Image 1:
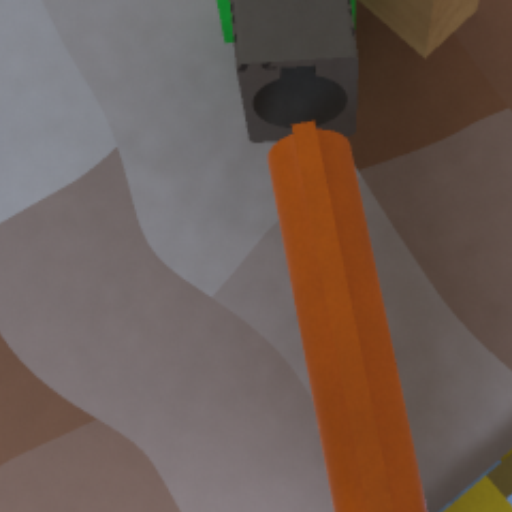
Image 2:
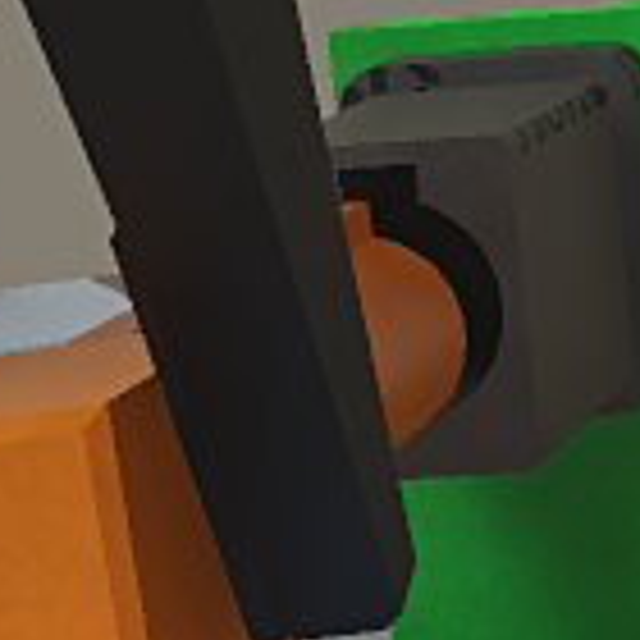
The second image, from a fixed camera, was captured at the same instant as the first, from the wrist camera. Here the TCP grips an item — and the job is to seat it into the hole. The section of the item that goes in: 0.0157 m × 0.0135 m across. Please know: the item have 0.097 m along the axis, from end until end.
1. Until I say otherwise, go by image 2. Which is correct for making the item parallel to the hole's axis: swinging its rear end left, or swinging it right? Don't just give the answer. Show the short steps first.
Tip at x=363, y=339
50 mm back along its center line: x=181, y=468
If it were straight, that would be at x=114, y=506
The difference has a component of 66.4 px right
At about 17.64 px/mm, that's 66.4 / 17.64 = 3.8 mm
Its rear end leans asin(3.8 / 50) = 4° that way, so its tip points left
Answer: left

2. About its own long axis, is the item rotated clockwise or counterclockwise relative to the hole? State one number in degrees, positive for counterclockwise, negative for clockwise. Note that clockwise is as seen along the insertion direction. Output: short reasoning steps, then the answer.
Across its tip, its midline runs from x=343, y=221 to x=383, y=458
Matched to the hole, that would run from x=351, y=220 to x=374, y=459
So it's rolled about 4° counterclockwise
Answer: 4

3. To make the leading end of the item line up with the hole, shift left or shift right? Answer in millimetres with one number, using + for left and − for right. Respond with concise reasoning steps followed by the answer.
Tip at x=363, y=339, hole at x=391, y=311
Gap along the axis ≈ 8.9 mm
Pushed straight in, it lands at x=399, y=315
Its miss has a component of 7.8 px right
Scale that way ≈ 14.47 px/mm
Offset = 7.8 / 14.47 = 0.5 mm
Answer: 0.5

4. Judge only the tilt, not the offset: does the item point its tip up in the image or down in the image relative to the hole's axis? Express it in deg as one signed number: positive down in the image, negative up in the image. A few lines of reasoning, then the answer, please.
Tip at x=363, y=339
50 mm back along its center line: x=181, y=468
If it were straight, that would be at x=114, y=506
The difference has a component of 39.9 px up in the image
At about 18.11 px/mm, that's 39.9 / 18.11 = 2.2 mm
Its rear end leans asin(2.2 / 50) = 3° that way, so its tip points down in the image
Answer: 3

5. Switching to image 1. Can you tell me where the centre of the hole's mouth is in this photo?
x=300, y=102

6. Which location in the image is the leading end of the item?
x=309, y=153

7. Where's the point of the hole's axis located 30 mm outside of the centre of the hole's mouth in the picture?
x=319, y=276

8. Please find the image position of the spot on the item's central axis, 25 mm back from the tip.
x=337, y=297

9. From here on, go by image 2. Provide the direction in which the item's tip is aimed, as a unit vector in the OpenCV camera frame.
[0.12, -0.06, 0.99]

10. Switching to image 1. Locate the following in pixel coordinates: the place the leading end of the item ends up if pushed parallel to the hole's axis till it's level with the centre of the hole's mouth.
x=303, y=103
